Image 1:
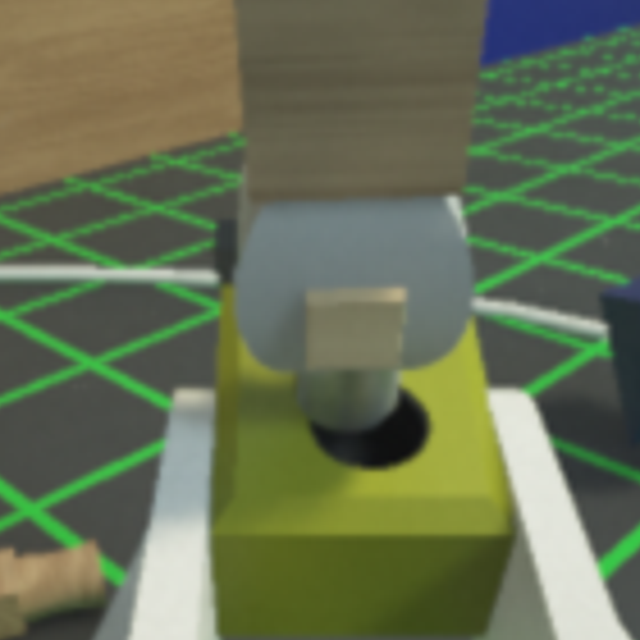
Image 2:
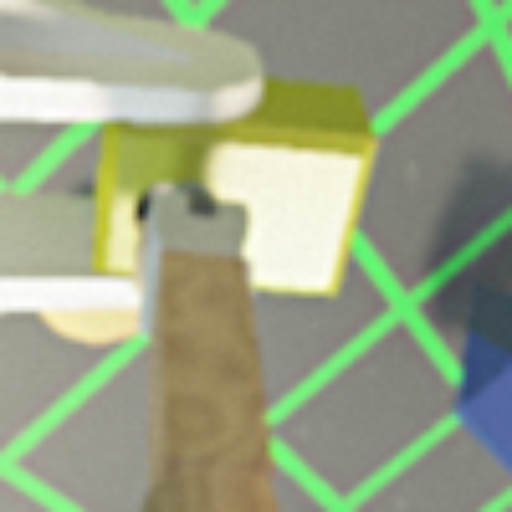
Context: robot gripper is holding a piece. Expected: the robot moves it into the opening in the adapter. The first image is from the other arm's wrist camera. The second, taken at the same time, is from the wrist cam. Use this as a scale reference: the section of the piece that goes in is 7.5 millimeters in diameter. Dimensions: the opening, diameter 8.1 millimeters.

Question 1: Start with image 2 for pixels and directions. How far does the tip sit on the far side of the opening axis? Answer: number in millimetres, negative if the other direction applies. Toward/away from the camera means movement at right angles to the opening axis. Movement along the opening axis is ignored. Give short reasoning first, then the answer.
Image 2: tip at [188, 208], opening at [168, 217]
Image 1: tip at [346, 398], opening at [369, 422]
Let g be the gap along the axis, d the offset away from image 2's camera, and s the offset to the right in image 2
s ≈ 2.4 mm
In image 2 it looks -0.9 mm out along the axis: 0.49 g + 0.87 d - 0.02 s = -0.9
In image 1 it looks -1.9 mm across the axis (right is positive): 0.94 d - 0.34 s = -1.9
Solving: g = 0.3 mm, d = -1.2 mm
Answer: -1.2
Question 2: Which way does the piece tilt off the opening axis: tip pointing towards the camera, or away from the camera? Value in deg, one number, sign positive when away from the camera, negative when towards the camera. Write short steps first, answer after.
Tip at [188, 208]
50 mm back along its center line: [207, 484]
If it were straight, that would be at [213, 502]
The difference has a component of 18.1 px towards the camera
At about 8.56 px/mm, that's 18.1 / 8.56 = 2.1 mm
Its tail end leans asin(2.1 / 50) = 2° that way, so its tip points away from the camera
Answer: 2
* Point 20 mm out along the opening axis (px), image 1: [394, 195]
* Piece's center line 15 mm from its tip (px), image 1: [349, 240]
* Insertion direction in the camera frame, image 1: [0.00, 0.70, 0.72]
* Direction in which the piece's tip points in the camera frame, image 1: [0.04, 0.69, 0.73]
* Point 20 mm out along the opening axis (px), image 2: [174, 313]
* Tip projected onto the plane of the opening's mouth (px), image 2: [188, 207]
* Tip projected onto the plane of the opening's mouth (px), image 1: [346, 400]
